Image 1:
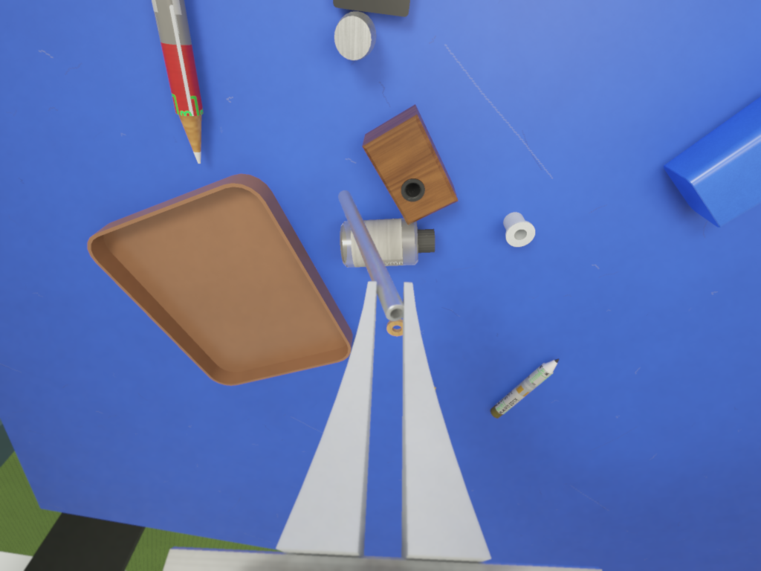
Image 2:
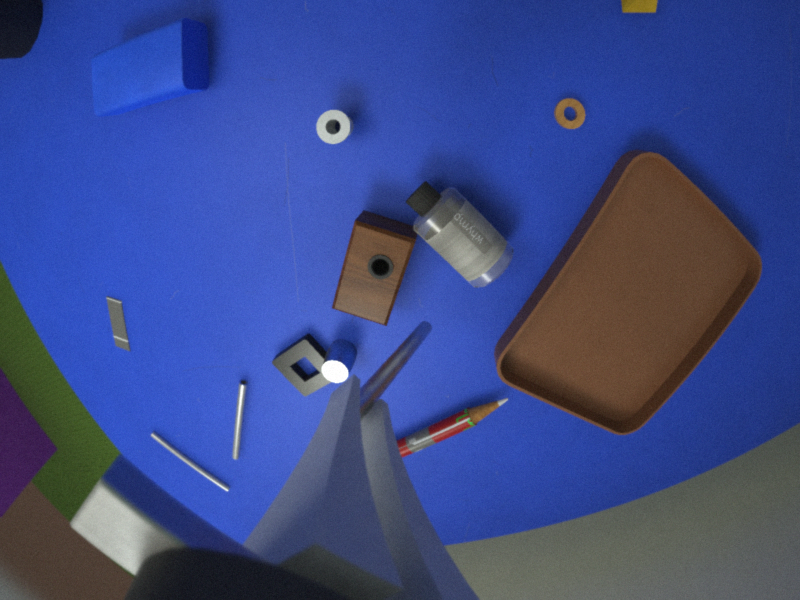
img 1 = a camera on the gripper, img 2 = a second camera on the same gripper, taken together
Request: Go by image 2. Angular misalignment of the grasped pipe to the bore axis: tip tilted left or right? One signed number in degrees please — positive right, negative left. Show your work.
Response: Tip at (425, 327)
50 mm back along its center line: (398, 359)
If it were straight, that would be at (420, 382)
The difference has a component of 26.5 px left
At about 2.24 px/mm, that's 26.5 / 2.24 = 11.8 mm
Its rear end leans asin(11.8 / 50) = 14° that way, so its tip points right
Answer: 14

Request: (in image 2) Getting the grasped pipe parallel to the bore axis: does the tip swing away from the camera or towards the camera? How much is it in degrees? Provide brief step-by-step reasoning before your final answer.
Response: Tip at (425, 327)
50 mm back along its center line: (398, 359)
If it were straight, that would be at (420, 382)
The difference has a component of 14.6 px towards the camera
At about 1.81 px/mm, that's 14.6 / 1.81 = 8.1 mm
Its rear end leans asin(8.1 / 50) = 9° that way, so its tip points away from the camera
Answer: towards, 9°

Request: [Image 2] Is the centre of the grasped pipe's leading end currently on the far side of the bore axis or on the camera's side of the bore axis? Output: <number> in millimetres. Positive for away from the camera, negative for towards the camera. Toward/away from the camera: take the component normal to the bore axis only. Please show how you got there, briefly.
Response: Image 2: tip at (425, 327), bore at (380, 267)
Image 1: tip at (344, 196), bore at (412, 190)
Let g be the gap along the axis, d the offset away from image 2's camera, and s the offset to the right in image 2
s ≈ 32.0 mm
In image 2 it looks 21.3 mm out along the axis: 0.38 g + 0.91 d - 0.18 s = 21.3
In image 1 it looks -0.8 mm out along the axis: 0.39 g - 0.81 d + 0.44 s = -0.8
Solving: g = 12.6 mm, d = 24.5 mm
Answer: 24.5
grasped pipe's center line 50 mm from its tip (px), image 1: (362, 237)
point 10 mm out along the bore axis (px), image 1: (413, 197)
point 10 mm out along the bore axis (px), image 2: (377, 273)
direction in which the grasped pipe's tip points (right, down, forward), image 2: [0.30, -0.22, 0.93]
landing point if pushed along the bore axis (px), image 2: (426, 317)
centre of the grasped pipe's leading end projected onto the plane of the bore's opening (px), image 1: (347, 187)
